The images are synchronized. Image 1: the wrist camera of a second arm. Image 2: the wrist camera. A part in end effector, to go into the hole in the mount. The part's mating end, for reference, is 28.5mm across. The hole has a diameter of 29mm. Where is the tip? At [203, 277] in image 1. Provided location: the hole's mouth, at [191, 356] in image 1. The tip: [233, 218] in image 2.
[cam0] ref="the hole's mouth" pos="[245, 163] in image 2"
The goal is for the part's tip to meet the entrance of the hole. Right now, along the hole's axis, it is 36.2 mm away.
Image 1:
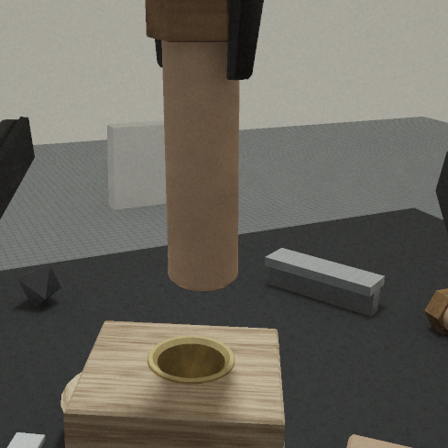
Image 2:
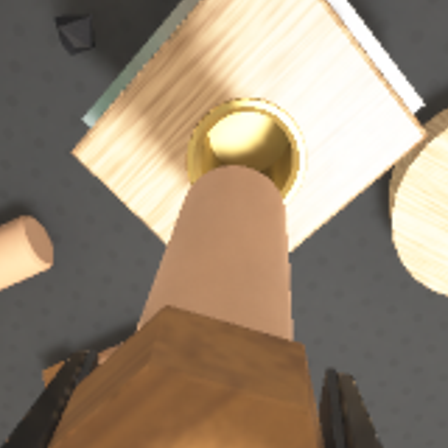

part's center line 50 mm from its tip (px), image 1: [202, 160]
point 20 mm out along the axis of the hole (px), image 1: [192, 314]
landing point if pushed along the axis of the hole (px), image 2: [238, 176]
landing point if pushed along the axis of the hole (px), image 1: [201, 355]
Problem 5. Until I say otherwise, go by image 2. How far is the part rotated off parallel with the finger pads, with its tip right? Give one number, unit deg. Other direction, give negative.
0.3
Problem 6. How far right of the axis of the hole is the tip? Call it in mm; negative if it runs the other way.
-1.7
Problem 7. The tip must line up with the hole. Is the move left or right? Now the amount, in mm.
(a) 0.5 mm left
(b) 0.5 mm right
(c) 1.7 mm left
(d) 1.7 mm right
d
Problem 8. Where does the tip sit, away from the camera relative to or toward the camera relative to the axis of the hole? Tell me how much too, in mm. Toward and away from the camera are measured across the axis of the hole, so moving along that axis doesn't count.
away, 4.0 mm
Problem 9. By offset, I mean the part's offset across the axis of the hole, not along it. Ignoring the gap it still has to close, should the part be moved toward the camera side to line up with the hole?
Yes
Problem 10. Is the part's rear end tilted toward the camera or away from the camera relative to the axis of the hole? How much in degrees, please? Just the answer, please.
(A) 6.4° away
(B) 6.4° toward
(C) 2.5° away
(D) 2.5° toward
D
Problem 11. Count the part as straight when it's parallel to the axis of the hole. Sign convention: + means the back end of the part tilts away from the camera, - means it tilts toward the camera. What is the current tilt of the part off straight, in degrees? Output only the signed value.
-2.5
